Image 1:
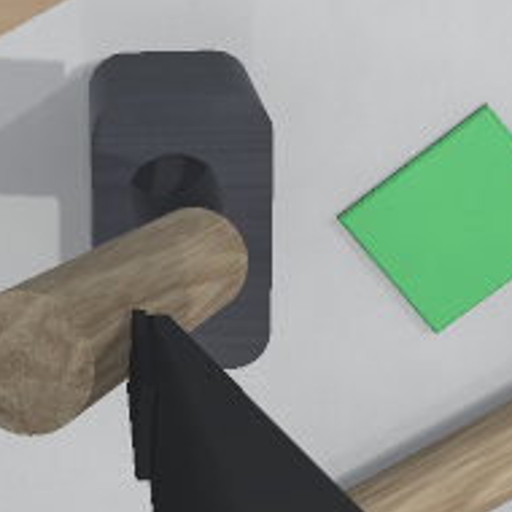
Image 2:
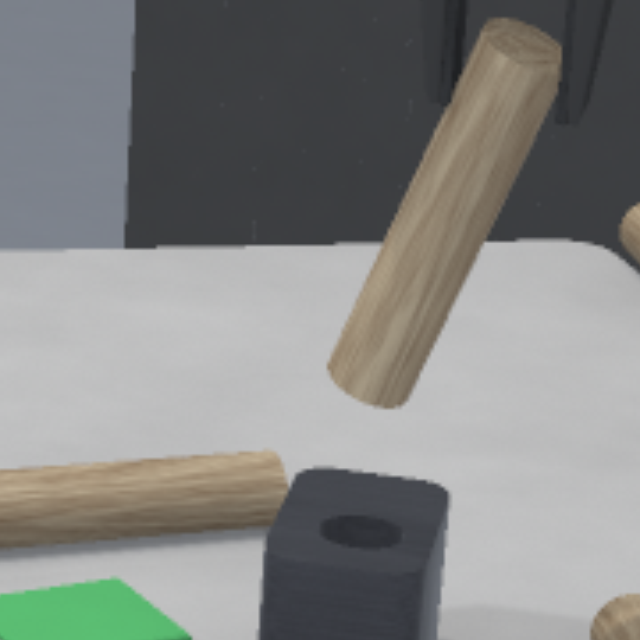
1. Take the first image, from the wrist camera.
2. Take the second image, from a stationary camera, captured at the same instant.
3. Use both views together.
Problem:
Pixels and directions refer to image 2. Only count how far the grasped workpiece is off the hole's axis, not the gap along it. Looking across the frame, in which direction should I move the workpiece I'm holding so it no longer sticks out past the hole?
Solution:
To the right.
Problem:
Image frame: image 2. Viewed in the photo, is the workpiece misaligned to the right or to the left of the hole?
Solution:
Left
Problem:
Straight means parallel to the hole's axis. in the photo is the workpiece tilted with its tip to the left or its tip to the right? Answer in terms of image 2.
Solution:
left
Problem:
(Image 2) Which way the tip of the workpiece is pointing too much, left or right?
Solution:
It points too much to the left.
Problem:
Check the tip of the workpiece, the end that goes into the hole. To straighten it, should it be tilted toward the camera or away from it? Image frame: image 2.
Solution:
Toward the camera
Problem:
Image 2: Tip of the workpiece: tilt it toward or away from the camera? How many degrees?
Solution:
Toward, 13°
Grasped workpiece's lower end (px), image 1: (195, 259)
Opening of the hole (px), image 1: (174, 200)
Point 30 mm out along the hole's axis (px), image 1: (188, 261)
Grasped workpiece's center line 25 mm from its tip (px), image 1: (147, 288)
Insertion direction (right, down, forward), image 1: [0.07, -0.26, 0.96]
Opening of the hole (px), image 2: (361, 531)
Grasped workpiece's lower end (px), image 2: (368, 380)
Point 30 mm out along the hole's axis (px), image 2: (374, 377)
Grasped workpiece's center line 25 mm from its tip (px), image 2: (420, 269)
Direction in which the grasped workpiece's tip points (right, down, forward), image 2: [-0.42, 0.69, 0.58]
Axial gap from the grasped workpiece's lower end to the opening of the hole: 29.4 mm
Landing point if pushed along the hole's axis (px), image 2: (356, 531)
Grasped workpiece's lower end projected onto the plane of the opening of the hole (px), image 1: (180, 200)
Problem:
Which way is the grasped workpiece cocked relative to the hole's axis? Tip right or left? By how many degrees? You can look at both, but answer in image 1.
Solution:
16 degrees right
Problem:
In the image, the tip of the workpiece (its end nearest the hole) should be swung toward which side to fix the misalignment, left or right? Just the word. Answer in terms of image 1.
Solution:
left
